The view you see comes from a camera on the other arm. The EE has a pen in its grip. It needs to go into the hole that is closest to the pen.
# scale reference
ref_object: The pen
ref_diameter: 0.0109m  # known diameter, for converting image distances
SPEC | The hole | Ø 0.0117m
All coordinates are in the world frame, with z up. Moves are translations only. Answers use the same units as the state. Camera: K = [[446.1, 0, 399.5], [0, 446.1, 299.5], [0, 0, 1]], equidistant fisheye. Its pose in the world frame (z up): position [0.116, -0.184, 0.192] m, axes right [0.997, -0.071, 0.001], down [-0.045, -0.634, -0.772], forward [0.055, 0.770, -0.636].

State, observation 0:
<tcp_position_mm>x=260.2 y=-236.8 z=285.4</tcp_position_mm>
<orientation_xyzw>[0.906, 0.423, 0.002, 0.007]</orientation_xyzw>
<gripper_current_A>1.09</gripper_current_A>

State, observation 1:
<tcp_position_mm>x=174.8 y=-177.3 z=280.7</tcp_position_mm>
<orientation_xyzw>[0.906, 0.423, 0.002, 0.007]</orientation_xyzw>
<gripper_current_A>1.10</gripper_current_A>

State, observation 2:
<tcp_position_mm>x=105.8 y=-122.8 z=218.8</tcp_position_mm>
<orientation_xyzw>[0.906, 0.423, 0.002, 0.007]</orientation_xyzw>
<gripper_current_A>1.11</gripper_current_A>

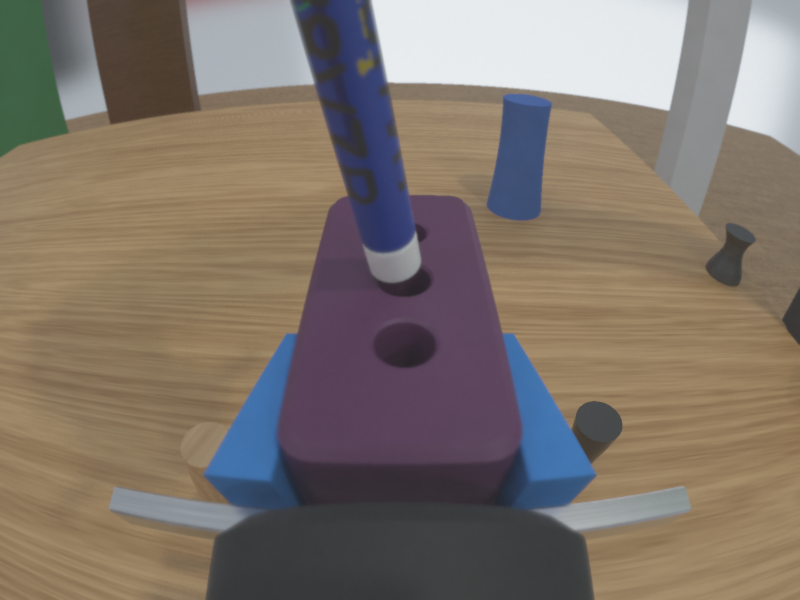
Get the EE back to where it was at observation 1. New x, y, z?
x=174.8 y=-177.3 z=280.7
